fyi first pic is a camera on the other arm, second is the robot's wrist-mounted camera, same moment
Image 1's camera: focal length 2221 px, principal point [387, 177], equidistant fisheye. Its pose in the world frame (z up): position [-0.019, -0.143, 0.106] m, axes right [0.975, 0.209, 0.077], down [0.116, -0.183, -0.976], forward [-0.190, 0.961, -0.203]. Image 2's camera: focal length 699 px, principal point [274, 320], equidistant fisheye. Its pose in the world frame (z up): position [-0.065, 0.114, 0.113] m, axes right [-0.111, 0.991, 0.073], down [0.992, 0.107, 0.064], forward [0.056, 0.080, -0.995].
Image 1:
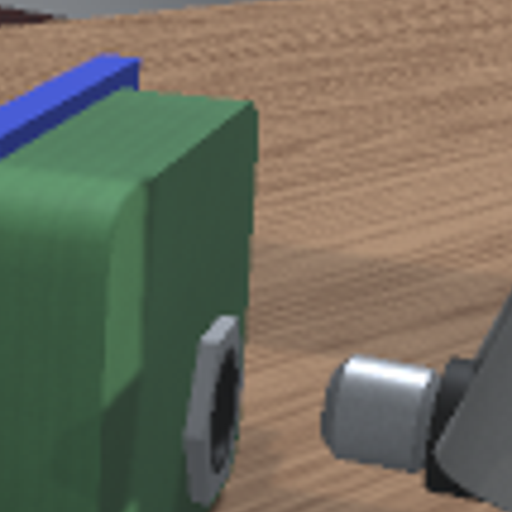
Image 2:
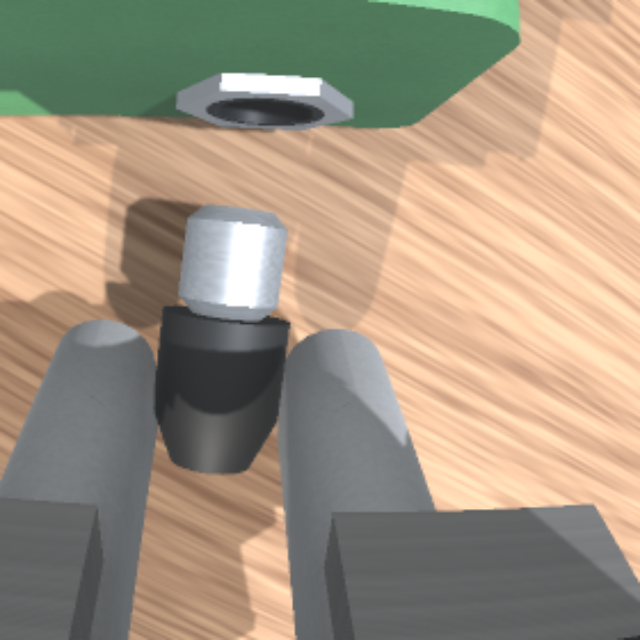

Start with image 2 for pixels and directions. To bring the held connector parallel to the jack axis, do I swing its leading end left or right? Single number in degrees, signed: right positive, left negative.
-5
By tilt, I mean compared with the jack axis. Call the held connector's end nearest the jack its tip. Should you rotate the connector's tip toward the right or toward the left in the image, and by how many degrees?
Toward the left, 5°
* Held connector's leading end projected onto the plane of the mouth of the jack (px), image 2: [244, 105]
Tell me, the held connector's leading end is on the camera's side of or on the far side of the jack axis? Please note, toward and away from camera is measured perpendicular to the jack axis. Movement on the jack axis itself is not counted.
Camera's side
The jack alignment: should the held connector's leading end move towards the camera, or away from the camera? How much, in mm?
Away, 3.6 mm
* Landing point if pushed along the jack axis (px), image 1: [220, 390]
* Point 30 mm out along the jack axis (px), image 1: [458, 438]
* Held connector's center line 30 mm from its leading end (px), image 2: [212, 432]
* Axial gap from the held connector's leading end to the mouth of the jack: 14.0 mm
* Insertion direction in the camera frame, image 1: [-0.99, -0.10, 0.12]
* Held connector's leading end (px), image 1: [330, 403]
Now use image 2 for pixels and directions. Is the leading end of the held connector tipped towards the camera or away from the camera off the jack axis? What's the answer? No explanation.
Towards
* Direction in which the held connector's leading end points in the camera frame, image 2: [0.13, -0.99, -0.10]
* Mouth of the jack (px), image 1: [224, 410]
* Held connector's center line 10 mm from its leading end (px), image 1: [408, 418]
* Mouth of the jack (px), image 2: [265, 112]
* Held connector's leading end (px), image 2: [239, 209]
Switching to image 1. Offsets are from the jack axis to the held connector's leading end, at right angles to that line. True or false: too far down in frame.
False
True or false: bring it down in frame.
True
